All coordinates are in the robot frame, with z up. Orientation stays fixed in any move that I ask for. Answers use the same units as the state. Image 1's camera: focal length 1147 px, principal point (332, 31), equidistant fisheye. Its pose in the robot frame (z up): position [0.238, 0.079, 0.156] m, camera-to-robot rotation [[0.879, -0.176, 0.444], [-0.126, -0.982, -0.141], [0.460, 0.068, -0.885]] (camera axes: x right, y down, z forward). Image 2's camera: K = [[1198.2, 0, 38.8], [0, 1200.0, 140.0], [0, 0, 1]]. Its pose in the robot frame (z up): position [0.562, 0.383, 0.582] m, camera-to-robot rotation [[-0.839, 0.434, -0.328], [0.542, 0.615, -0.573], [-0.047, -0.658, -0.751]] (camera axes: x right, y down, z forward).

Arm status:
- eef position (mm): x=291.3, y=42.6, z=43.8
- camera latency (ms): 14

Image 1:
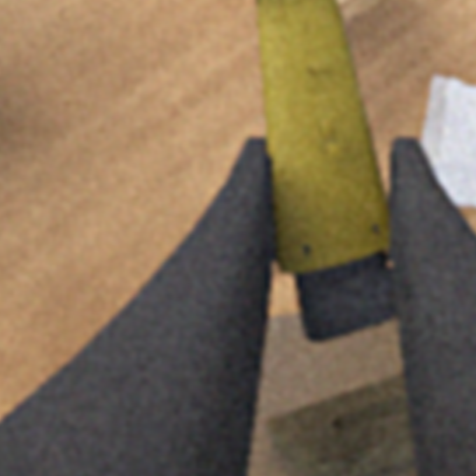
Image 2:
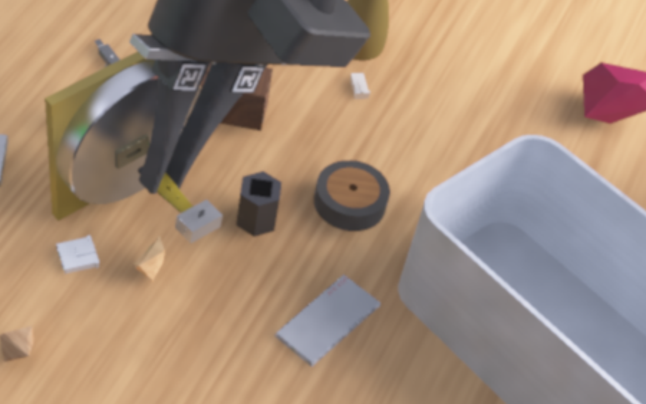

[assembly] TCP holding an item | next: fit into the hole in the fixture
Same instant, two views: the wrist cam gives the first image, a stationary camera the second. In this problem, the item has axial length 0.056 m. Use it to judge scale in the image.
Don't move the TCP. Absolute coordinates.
x=291.3, y=42.6, z=43.8
